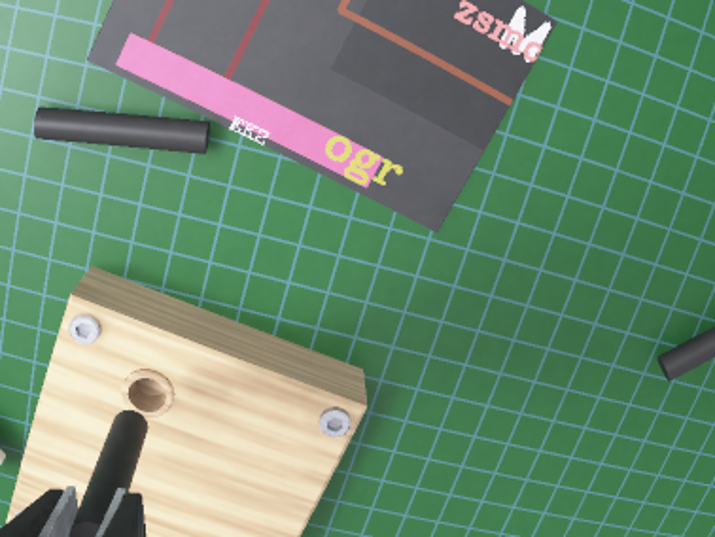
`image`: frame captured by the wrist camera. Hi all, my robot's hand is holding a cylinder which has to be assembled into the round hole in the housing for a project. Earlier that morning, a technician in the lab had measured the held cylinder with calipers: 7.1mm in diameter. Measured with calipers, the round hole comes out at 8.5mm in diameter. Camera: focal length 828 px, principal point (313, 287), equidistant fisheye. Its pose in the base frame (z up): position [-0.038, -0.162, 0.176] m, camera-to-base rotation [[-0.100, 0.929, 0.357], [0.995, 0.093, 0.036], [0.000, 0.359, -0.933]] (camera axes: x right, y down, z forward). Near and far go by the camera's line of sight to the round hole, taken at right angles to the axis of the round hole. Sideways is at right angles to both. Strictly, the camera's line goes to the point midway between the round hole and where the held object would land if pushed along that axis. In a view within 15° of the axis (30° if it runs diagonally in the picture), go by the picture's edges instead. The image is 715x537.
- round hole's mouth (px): (147, 395)
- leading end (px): (130, 425)
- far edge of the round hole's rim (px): (141, 410)
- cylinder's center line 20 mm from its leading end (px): (111, 480)
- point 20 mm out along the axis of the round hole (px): (129, 443)
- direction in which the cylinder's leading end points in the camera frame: [-0.03, -0.33, 0.94]

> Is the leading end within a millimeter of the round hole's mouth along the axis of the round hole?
no
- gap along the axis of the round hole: 19 mm
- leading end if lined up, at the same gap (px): (130, 440)
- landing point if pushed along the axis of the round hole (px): (147, 381)

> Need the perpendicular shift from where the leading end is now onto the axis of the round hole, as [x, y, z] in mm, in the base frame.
[3.4, -0.1, 0.0]

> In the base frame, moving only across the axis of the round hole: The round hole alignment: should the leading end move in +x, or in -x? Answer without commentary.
+x

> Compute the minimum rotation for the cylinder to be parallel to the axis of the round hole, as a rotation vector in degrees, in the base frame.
[1, 2, 0]

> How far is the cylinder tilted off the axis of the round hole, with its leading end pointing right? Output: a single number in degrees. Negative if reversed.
-0.7

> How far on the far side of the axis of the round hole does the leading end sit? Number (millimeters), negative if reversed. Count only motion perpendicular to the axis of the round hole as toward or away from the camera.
-3

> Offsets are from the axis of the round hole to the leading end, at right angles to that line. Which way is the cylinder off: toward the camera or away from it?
Toward the camera, 3 mm.

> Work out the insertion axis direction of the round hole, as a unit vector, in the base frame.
[0.00, 0.00, -1.00]

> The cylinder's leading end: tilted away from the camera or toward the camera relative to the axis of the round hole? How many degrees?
2.1° away
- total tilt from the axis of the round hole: 2.2°
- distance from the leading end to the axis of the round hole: 3 mm
